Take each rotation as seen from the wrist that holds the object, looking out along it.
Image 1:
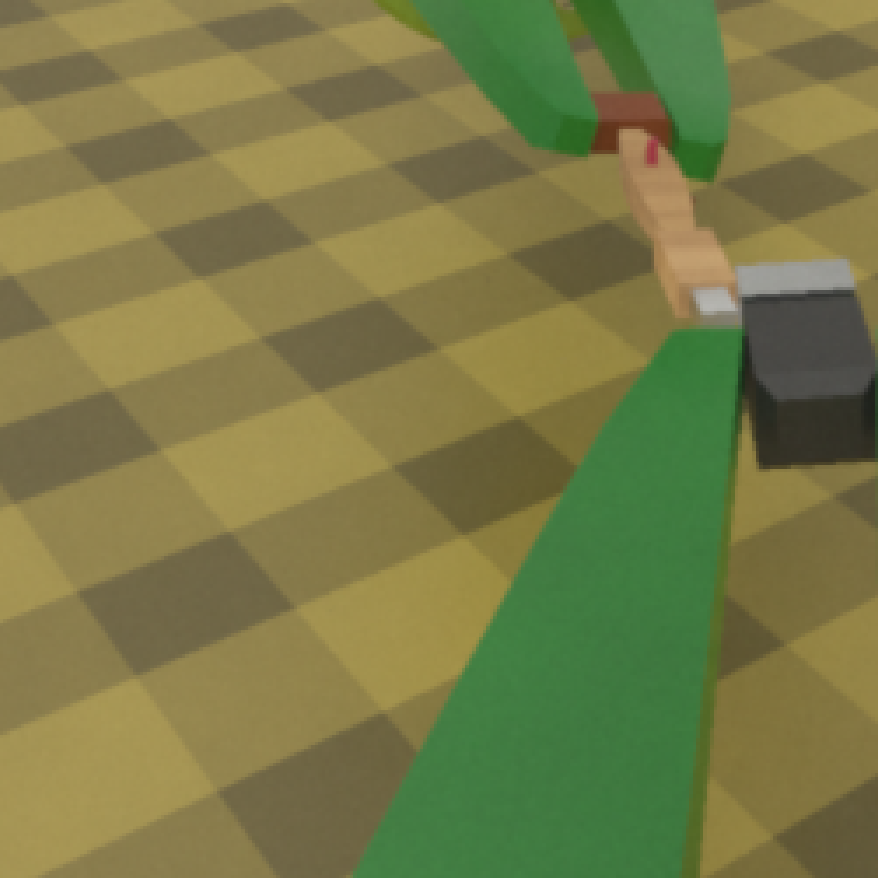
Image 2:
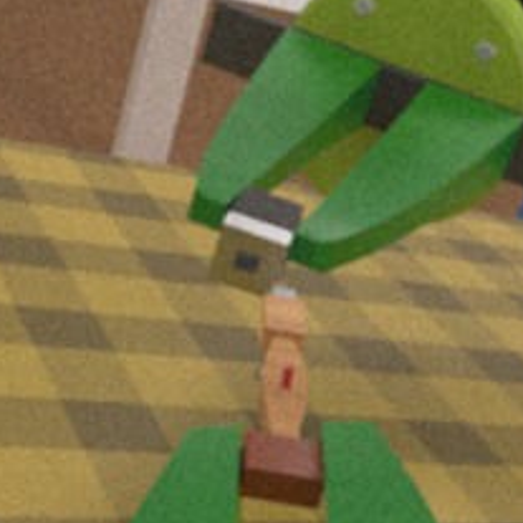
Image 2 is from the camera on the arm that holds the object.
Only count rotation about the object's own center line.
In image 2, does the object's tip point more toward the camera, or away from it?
Away

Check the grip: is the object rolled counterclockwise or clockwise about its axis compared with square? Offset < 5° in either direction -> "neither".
Clockwise
